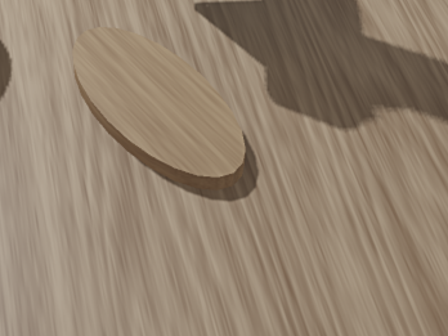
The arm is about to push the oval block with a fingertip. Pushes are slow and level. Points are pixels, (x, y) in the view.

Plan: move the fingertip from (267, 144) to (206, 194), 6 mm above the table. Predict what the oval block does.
It slides, and turns clockwise by about 15° (seen from above).
